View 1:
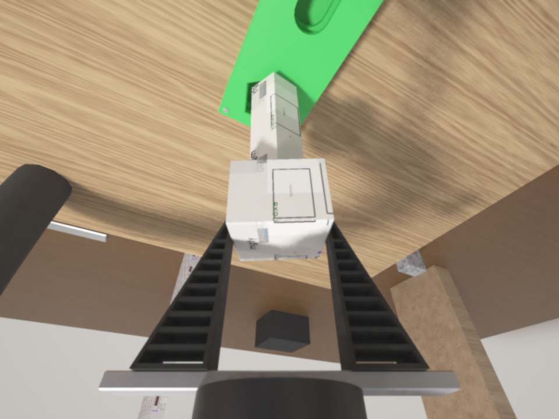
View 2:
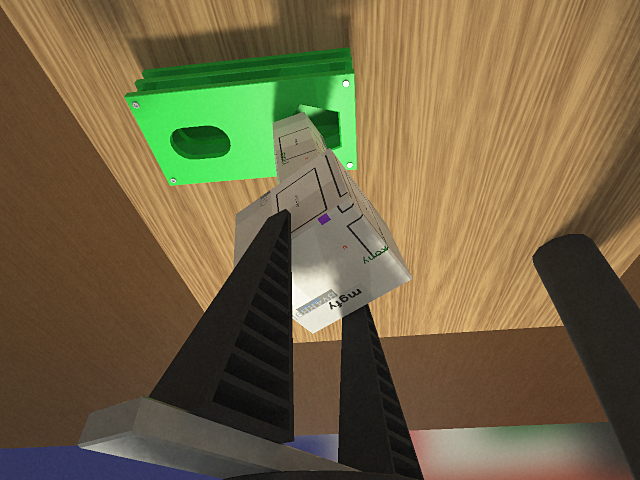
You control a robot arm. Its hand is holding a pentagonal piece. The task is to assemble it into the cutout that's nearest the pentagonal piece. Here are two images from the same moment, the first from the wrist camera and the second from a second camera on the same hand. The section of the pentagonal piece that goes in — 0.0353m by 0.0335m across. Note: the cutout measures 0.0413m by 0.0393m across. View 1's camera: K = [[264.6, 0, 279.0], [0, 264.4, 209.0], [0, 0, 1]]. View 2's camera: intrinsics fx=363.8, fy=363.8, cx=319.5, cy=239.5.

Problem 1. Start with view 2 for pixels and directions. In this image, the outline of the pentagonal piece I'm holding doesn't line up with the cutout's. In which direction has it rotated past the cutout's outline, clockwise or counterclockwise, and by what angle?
Counterclockwise, 28°.
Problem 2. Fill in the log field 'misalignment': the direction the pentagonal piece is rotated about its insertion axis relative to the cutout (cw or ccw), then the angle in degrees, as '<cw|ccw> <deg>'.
ccw 28
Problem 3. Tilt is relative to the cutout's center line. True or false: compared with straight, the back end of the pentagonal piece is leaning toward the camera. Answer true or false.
true
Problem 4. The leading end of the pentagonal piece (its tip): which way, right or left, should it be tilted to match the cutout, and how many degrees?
Right, 7°
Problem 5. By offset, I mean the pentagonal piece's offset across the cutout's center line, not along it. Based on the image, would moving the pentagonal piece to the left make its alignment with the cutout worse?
Yes
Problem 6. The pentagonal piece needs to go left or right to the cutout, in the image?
Right
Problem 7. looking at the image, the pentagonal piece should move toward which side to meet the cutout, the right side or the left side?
the right side
